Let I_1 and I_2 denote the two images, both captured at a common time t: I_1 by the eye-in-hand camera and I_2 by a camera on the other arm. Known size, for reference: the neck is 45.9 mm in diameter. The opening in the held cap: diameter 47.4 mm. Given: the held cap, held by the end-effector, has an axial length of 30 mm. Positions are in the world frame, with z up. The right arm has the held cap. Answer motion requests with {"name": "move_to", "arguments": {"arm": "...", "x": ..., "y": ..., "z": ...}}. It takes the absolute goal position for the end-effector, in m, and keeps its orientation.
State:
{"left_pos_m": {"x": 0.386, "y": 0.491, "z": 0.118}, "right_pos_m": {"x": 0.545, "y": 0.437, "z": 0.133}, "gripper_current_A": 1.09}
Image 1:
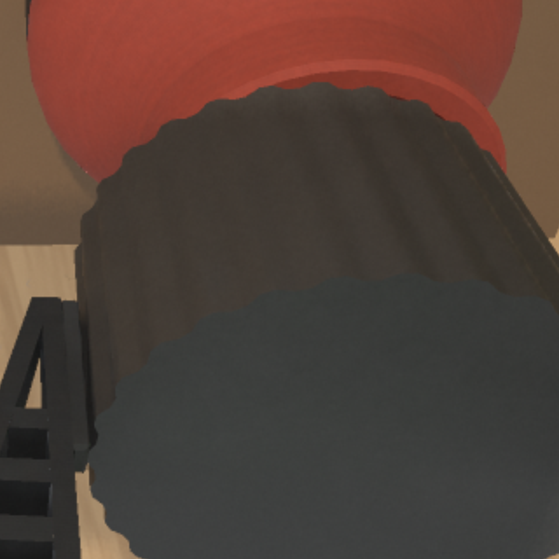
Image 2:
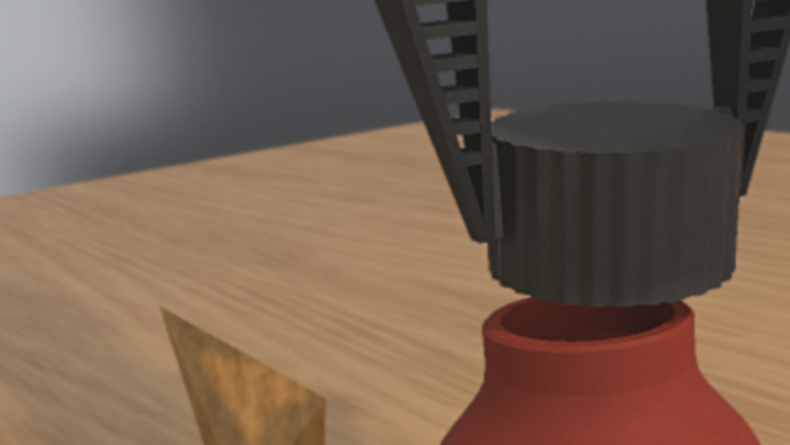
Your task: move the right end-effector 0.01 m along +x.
{"name": "move_to", "arguments": {"arm": "right", "x": 0.555, "y": 0.437, "z": 0.133}}
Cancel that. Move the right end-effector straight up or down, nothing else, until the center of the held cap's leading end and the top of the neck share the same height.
{"name": "move_to", "arguments": {"arm": "right", "x": 0.545, "y": 0.437, "z": 0.123}}
